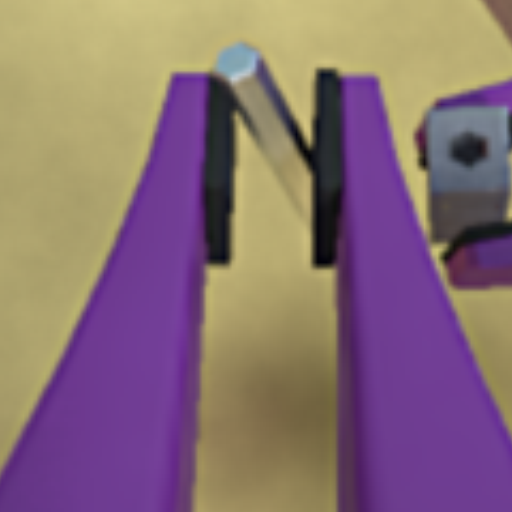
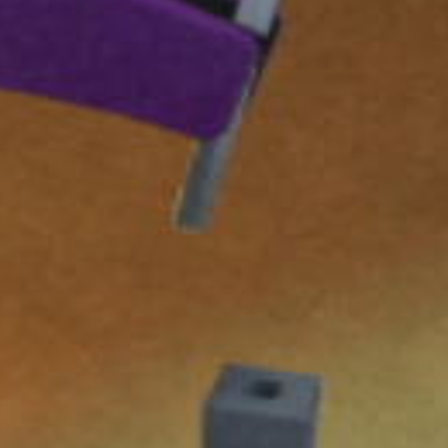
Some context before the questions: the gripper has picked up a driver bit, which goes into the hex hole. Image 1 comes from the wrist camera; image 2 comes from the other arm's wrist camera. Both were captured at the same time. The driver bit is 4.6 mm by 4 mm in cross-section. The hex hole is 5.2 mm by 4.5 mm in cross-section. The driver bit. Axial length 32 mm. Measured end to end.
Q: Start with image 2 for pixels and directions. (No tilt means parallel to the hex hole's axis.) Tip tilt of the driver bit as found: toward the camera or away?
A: As found, the tip is tilted 8° toward the camera.

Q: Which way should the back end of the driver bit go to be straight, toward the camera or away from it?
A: Toward the camera, by 8°.

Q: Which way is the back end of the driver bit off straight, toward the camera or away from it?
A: Away from the camera, by 8°.

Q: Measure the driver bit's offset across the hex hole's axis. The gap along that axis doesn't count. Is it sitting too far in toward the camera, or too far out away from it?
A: Too far out away from it

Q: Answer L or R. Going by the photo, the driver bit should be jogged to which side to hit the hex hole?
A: R

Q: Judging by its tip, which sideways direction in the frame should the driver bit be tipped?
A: Right
